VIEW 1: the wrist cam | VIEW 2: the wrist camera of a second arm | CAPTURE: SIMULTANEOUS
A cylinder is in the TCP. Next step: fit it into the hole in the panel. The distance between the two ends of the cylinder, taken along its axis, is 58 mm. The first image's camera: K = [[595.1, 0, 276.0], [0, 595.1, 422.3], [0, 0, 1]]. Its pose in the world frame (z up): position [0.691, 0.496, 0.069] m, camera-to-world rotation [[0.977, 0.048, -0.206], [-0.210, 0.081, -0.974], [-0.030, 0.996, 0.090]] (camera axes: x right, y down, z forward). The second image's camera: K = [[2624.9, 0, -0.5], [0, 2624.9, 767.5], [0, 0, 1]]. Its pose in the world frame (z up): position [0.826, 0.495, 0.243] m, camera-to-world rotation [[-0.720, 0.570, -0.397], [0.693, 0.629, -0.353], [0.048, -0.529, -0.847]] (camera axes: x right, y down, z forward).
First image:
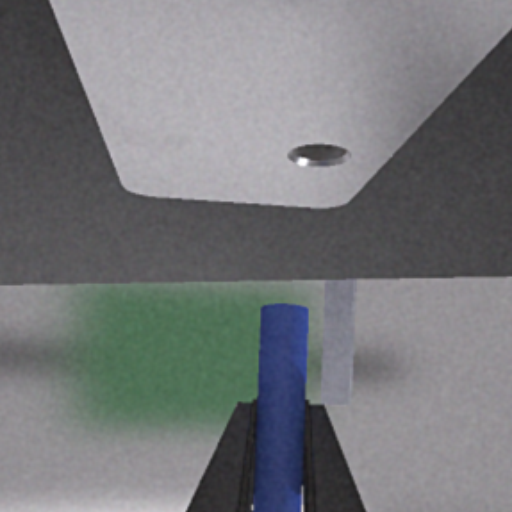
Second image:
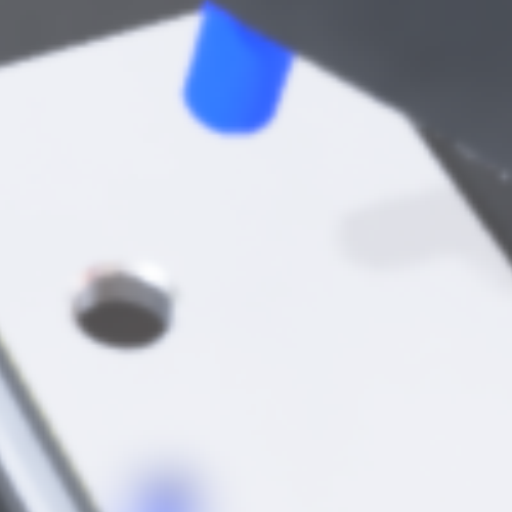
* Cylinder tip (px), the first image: (284, 309)
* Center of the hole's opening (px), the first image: (319, 156)
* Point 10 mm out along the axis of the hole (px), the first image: (317, 205)
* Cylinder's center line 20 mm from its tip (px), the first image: (281, 406)
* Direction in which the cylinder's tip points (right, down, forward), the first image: [0.04, -1.00, 0.03]
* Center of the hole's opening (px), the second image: (124, 304)
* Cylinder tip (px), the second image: (230, 97)
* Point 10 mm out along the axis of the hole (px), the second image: (132, 241)
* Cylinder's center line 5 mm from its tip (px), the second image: (240, 64)
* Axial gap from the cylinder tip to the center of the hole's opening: 32 mm
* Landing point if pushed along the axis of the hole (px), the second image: (195, 313)
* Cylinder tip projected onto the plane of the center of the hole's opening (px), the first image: (290, 146)

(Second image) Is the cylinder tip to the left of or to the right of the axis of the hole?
Right

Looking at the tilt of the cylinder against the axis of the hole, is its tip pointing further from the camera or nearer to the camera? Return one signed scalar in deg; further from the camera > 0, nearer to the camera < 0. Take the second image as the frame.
5

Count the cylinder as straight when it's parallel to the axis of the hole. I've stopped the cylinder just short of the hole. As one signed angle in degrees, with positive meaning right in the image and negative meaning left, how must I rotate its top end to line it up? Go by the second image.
-5°

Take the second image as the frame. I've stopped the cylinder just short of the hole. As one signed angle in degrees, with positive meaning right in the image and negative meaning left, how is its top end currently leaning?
5°
